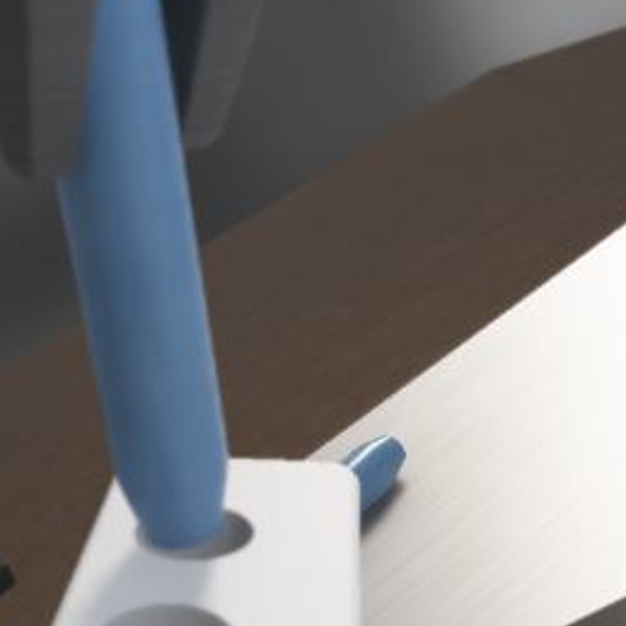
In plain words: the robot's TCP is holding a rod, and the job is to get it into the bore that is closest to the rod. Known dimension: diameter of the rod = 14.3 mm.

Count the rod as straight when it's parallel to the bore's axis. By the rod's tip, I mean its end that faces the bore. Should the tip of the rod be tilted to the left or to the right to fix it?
The tip should be tilted to the left.

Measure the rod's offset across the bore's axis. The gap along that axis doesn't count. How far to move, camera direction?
1.5 mm away from the camera.

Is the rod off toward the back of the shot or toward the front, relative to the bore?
Toward the front

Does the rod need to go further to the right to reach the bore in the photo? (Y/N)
Y

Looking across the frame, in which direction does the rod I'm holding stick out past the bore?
To the left.

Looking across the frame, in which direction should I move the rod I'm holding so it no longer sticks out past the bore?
To the right.
